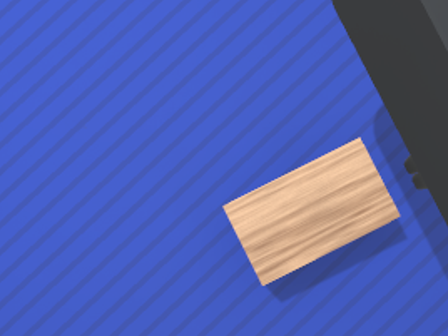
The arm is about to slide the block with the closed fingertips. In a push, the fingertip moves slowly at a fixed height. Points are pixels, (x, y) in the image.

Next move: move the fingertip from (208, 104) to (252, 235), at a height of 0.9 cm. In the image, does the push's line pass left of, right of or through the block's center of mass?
Left of it

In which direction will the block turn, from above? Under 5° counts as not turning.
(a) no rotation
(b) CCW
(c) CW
b
